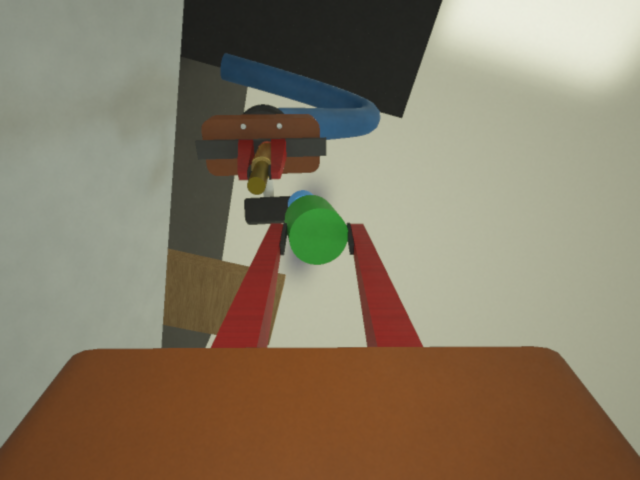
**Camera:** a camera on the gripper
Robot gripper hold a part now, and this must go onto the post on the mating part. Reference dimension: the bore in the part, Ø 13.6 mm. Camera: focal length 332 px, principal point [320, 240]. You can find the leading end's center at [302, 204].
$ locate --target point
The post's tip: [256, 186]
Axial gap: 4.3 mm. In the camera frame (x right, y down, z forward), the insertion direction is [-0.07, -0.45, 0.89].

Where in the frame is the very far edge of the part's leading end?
[300, 218]
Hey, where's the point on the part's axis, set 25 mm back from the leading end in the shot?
[307, 213]
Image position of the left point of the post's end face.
[246, 184]
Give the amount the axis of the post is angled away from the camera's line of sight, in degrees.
19
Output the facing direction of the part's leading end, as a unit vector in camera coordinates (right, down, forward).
[-0.17, -0.33, 0.93]
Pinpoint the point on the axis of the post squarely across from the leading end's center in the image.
[255, 188]
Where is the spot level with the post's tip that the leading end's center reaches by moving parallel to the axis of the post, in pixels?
[302, 202]
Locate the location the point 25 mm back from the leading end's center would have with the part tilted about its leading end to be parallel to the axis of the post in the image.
[303, 218]
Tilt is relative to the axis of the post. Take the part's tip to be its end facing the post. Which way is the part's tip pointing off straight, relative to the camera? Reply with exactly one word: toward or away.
away
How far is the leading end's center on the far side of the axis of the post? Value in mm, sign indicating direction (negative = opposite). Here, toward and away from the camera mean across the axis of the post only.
7
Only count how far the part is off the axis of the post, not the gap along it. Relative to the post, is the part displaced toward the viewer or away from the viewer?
Away from the viewer
